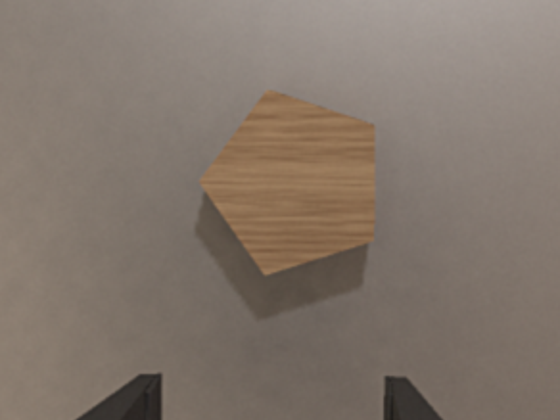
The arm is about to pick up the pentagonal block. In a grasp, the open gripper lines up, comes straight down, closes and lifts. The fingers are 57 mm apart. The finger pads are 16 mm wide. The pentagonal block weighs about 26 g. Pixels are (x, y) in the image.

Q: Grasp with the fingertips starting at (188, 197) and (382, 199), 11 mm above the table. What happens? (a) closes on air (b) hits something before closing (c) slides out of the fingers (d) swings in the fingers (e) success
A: e
